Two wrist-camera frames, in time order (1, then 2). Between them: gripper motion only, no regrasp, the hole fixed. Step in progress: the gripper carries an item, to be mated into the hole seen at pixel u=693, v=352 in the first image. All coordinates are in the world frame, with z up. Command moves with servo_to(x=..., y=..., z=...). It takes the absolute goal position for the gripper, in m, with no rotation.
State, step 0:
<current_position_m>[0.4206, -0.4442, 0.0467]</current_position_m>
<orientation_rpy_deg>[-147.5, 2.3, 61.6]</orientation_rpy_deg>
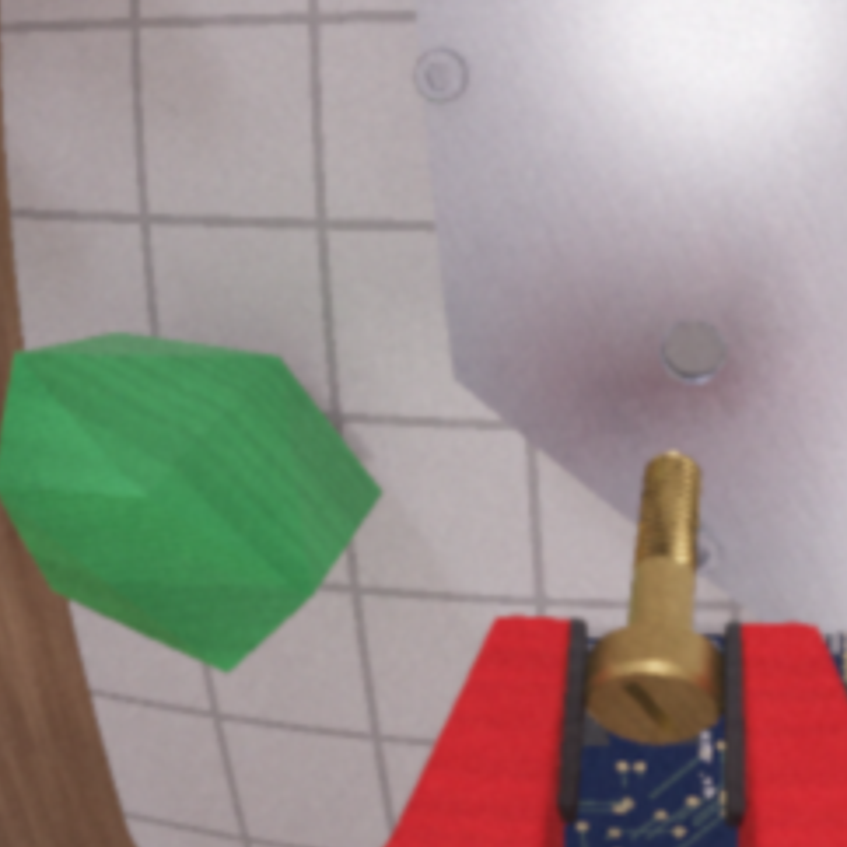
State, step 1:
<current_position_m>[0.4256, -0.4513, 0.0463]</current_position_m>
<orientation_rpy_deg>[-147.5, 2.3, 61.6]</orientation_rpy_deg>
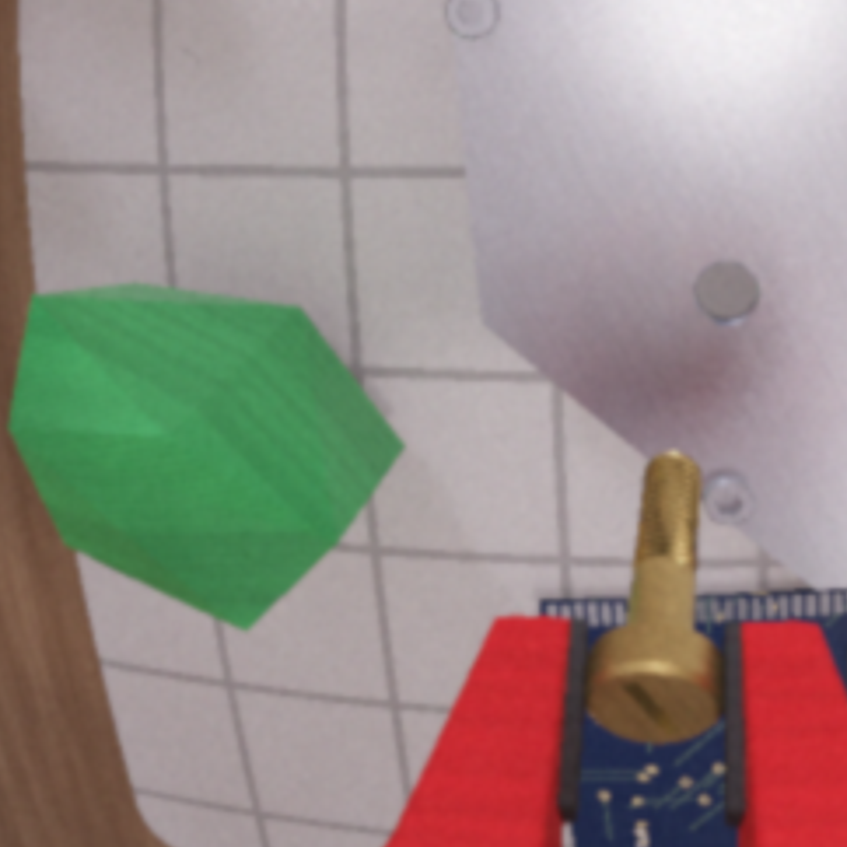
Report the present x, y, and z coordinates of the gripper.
[0.4256, -0.4513, 0.0463]
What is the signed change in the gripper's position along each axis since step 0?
[0.0050, -0.0071, -0.0004]
